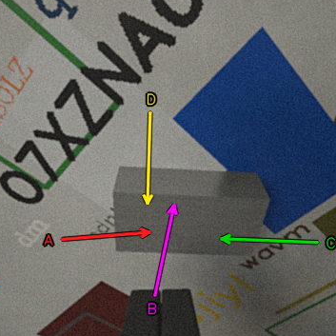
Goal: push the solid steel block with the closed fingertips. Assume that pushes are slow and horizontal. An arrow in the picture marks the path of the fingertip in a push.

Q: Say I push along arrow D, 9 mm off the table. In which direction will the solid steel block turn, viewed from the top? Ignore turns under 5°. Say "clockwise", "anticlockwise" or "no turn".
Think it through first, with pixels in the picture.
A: The push goes from (150, 112) to (147, 203).
In the picture, it goes mostly down.
The center of mass is at (186, 211).
The push's line passes left of the center of mass.
Pushing down, left of the center of mass, turns it counterclockwise.
Answer: anticlockwise
